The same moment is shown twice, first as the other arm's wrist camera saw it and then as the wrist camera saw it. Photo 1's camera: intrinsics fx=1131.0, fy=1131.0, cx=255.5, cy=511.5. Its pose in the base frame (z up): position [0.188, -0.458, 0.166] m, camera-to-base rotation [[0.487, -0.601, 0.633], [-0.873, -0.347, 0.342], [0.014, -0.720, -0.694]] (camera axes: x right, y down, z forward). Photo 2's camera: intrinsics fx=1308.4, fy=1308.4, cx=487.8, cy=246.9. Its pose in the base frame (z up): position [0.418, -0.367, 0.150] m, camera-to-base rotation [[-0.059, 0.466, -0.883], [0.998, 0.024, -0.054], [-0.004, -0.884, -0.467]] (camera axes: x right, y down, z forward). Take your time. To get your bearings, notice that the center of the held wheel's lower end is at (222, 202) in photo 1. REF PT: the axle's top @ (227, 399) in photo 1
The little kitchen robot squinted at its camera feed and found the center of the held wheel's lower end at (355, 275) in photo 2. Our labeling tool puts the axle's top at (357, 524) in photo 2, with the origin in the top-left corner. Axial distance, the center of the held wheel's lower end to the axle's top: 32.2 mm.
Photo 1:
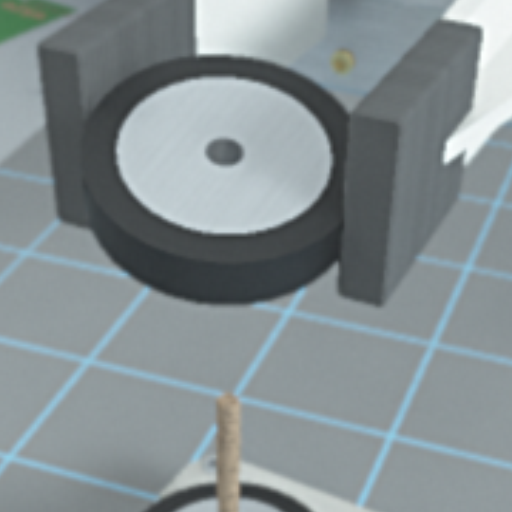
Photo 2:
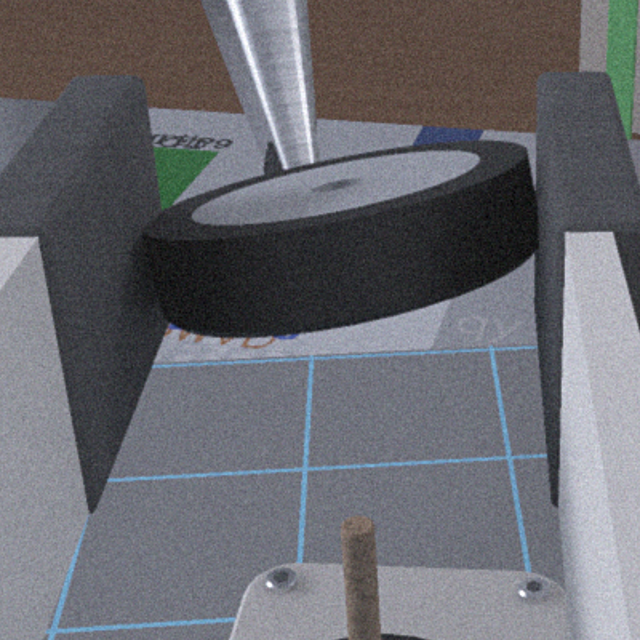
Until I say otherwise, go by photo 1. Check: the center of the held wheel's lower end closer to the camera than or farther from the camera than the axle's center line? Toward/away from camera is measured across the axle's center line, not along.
farther
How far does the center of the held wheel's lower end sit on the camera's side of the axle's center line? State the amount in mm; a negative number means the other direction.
-2.3
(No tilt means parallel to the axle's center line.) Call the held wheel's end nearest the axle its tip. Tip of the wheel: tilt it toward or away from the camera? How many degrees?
Toward, 17°
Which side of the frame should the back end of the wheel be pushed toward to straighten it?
Left
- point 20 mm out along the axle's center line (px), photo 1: (227, 288)
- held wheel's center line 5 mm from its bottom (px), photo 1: (223, 175)
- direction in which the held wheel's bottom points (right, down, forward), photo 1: [-0.06, 0.48, 0.88]
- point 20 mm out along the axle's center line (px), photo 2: (347, 371)
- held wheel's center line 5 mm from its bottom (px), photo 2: (345, 226)
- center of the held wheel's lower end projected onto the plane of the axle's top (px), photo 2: (371, 535)
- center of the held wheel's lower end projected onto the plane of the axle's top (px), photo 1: (223, 389)
